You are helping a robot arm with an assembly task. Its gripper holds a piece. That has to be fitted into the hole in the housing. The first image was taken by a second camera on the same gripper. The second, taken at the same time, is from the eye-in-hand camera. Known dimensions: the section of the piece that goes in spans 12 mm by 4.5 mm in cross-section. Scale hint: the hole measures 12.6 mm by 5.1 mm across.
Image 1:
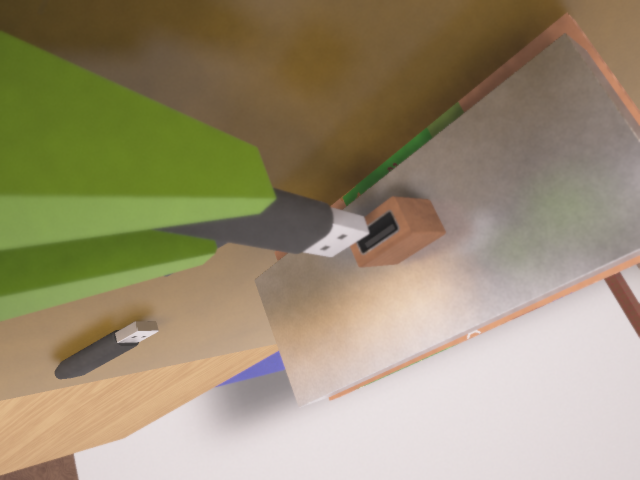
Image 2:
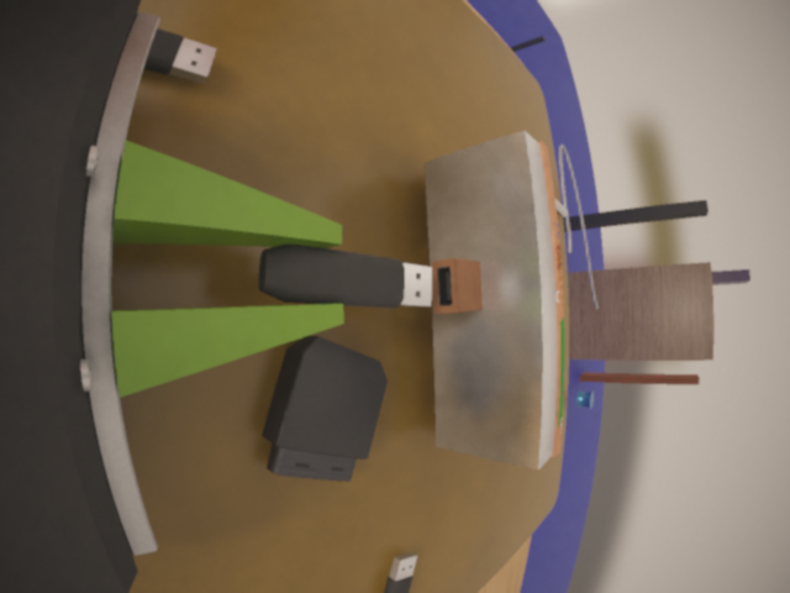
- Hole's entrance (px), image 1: [376, 233]
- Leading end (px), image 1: [347, 237]
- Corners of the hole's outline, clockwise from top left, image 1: [354, 236], [390, 210], [399, 229], [362, 254]
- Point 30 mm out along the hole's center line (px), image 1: [284, 233]
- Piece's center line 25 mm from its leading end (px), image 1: [263, 218]
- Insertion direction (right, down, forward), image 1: [0.69, -0.01, 0.72]
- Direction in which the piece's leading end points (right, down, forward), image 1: [0.68, 0.14, 0.72]
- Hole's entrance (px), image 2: [444, 286]
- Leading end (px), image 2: [426, 287]
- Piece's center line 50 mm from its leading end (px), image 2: [269, 271]
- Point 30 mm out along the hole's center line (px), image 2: [380, 285]
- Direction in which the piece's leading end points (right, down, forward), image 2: [0.78, 0.06, 0.62]
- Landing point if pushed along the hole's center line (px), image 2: [446, 287]
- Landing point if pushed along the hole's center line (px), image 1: [376, 236]

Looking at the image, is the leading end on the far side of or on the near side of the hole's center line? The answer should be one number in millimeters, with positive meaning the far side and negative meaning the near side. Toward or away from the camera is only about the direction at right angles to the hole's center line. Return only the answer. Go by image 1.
-0.1

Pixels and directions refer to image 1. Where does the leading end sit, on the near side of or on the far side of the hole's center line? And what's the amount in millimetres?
Near side, 0.1 mm

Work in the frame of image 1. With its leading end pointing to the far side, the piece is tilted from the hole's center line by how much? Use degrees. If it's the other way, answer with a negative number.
0

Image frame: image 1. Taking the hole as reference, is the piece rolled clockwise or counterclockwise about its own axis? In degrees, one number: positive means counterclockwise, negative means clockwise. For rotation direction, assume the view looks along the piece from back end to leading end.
-1

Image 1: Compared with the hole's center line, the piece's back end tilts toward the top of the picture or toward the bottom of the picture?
Up
